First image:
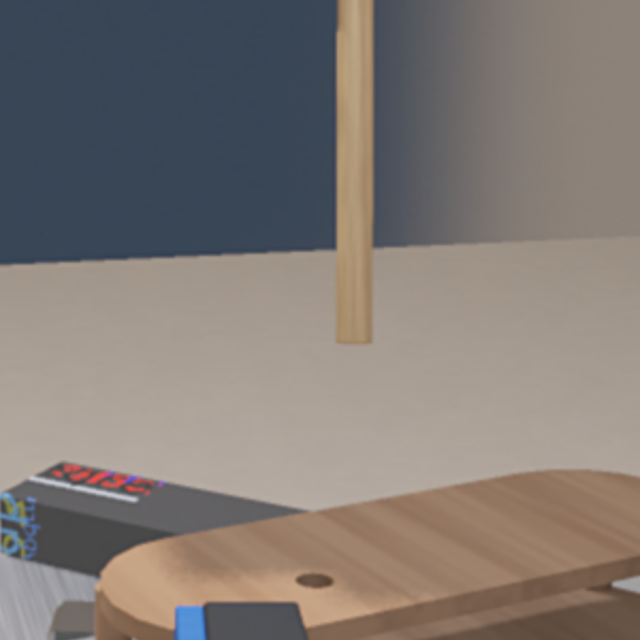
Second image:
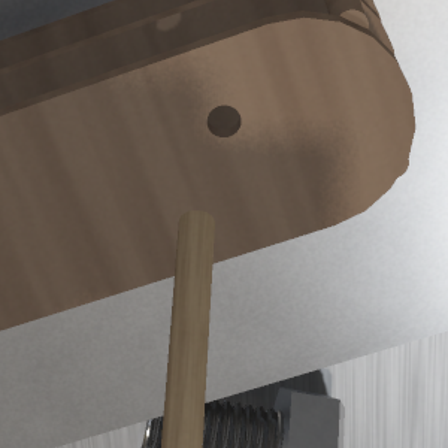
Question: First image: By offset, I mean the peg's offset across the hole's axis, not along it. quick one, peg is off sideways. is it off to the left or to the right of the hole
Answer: to the right
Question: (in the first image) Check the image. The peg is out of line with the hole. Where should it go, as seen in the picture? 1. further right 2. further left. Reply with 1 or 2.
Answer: 2
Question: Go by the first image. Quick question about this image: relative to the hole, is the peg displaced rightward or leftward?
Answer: It's displaced rightward.
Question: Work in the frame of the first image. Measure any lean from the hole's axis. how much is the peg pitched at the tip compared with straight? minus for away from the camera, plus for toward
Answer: +20°
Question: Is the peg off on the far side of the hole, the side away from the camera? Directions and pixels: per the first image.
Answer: Yes
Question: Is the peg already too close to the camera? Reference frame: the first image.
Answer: No
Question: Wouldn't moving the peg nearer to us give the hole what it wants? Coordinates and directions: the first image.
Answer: Yes
